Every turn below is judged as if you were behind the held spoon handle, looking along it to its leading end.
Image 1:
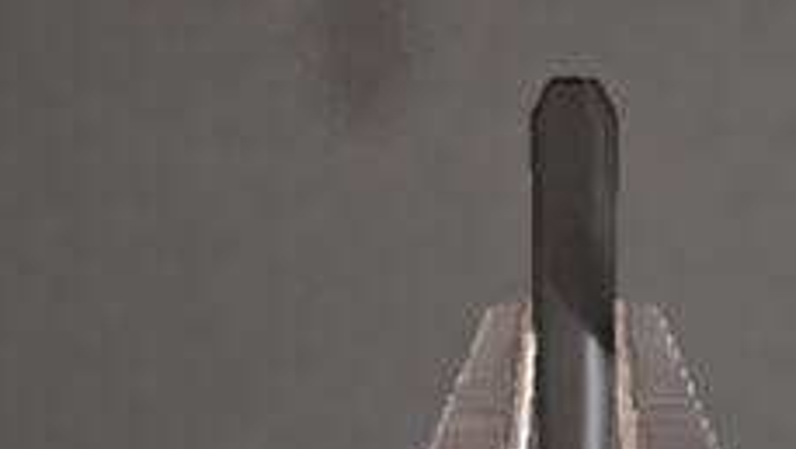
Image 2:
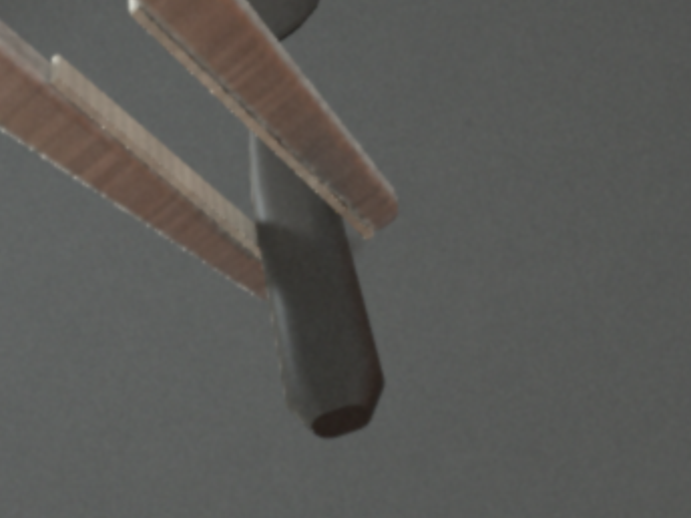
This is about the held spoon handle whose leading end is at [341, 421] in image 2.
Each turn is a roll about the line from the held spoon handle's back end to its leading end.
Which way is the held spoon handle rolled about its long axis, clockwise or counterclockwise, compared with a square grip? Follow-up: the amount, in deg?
19 degrees counterclockwise
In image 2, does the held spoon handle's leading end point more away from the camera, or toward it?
toward
